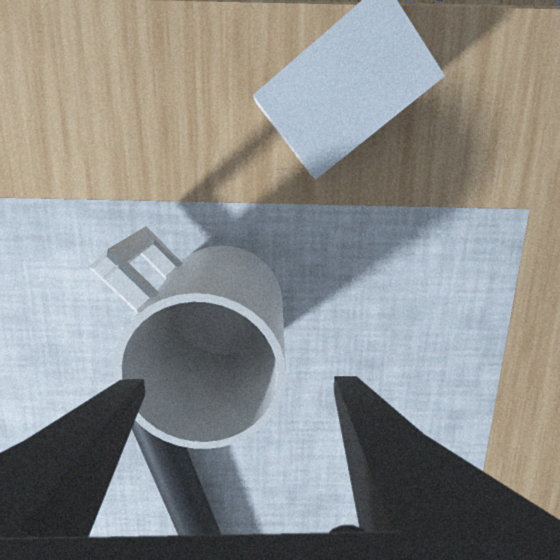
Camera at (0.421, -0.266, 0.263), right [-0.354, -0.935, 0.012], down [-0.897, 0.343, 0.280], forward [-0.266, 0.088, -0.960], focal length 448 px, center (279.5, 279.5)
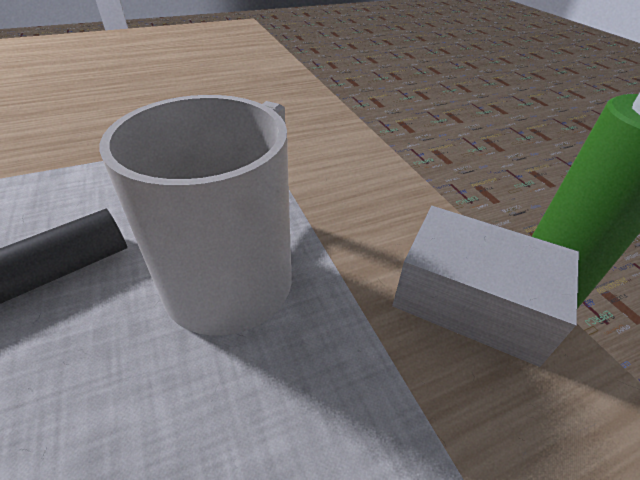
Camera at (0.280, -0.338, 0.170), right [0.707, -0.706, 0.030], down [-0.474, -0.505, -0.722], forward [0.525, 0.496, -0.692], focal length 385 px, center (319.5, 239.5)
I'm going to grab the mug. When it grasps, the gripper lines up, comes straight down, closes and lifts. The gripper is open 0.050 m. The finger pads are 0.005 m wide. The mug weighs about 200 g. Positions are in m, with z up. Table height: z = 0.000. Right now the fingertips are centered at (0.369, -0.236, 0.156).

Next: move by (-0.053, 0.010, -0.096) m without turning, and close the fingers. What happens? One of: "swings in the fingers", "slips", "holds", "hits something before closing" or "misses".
holds

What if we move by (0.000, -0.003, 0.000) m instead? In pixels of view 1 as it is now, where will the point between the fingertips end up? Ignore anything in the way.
(251, 380)

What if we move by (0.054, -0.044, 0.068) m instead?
(434, 63)

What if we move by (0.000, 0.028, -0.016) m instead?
(157, 388)

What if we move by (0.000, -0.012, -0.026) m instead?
(279, 331)

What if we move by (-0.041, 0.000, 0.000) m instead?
(292, 502)

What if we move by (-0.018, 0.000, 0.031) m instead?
(261, 533)

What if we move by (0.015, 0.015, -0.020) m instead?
(179, 324)

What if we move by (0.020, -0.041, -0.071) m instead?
(329, 218)
